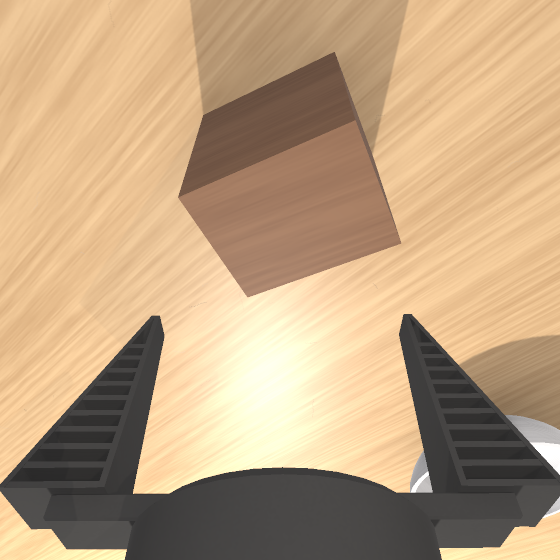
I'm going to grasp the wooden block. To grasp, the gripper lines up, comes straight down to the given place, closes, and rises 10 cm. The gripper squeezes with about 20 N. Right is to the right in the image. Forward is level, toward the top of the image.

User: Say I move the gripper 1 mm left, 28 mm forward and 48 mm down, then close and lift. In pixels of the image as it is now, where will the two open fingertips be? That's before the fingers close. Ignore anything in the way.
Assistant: [172, 179] and [386, 178]

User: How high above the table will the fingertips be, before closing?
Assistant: 20 mm

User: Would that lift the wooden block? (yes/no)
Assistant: yes

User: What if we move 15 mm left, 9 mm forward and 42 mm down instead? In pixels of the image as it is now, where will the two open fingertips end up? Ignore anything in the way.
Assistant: [139, 231] and [345, 230]

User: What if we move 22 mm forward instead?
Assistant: [150, 274] and [413, 272]

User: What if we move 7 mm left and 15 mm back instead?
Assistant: [149, 354] and [374, 353]

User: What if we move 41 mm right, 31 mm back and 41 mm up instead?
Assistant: [285, 488] and [542, 487]

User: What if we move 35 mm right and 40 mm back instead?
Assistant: [267, 396] and [473, 395]

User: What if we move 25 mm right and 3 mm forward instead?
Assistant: [236, 319] and [478, 318]

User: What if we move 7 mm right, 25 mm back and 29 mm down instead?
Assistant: [201, 317] and [394, 316]
